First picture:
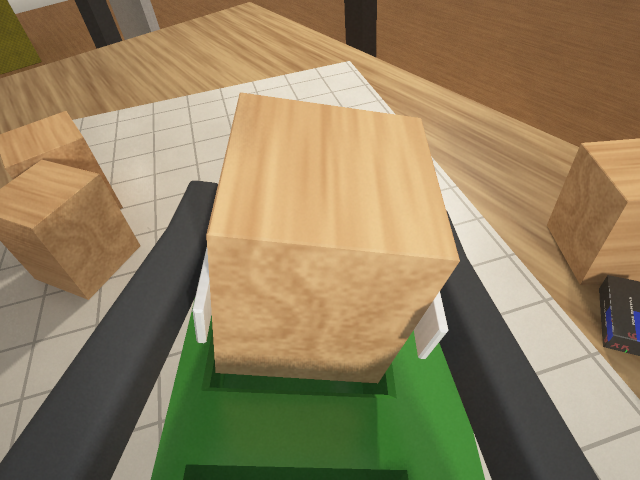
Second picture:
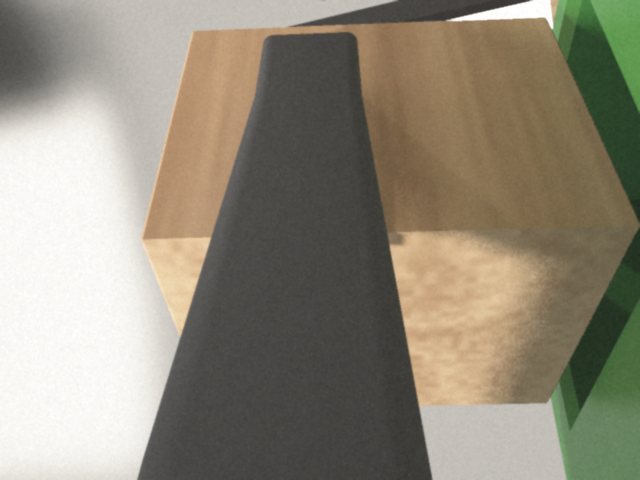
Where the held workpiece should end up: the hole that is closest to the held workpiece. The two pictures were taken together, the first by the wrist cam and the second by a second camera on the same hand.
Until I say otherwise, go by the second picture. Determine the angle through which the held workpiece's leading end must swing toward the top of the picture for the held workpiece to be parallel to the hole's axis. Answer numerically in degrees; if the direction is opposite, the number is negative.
-1
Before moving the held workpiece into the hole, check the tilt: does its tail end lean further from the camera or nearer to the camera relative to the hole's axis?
Nearer
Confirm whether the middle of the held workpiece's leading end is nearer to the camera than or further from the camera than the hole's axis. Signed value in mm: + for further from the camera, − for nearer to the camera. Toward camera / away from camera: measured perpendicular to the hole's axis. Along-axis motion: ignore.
-0.1
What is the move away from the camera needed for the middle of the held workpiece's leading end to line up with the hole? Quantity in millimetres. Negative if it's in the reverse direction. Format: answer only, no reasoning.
0.1
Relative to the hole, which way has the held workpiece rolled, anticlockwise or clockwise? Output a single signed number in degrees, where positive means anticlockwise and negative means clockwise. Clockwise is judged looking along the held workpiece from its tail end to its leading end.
0
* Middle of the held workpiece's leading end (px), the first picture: (300, 308)
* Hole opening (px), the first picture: (302, 312)
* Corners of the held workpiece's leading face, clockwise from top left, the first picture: (237, 245), (366, 258), (377, 383), (215, 373)
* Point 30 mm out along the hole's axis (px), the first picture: (311, 255)
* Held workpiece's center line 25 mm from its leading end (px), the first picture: (311, 264)
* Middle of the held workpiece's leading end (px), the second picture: (548, 214)
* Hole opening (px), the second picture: (572, 205)
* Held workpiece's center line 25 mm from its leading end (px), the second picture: (409, 218)
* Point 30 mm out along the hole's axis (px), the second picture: (404, 208)
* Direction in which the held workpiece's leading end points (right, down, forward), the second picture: [1.00, -0.03, -0.03]
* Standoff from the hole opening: 4.2 mm
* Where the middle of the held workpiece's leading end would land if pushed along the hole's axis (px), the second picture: (572, 214)
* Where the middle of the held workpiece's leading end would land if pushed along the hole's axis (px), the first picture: (299, 315)
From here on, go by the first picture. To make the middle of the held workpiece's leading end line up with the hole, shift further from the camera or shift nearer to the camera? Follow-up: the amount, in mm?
1.4 mm further
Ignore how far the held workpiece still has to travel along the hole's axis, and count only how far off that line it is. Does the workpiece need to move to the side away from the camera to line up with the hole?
Yes
